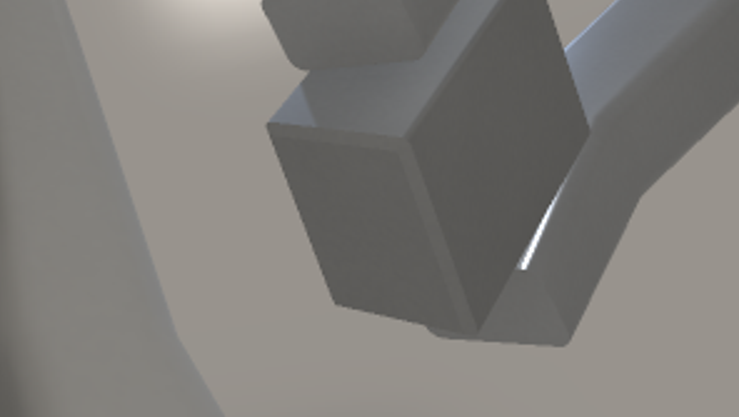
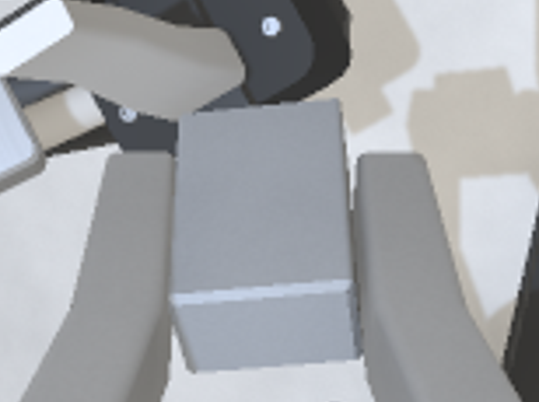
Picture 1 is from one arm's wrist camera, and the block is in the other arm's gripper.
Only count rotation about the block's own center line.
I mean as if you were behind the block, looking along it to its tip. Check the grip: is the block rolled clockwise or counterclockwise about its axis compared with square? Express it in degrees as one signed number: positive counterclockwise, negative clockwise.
+8
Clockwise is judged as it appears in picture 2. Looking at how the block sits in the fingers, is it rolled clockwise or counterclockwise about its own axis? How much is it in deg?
8 degrees counterclockwise
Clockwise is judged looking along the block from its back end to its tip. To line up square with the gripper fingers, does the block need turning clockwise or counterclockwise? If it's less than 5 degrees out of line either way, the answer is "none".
clockwise
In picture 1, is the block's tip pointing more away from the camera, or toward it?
toward
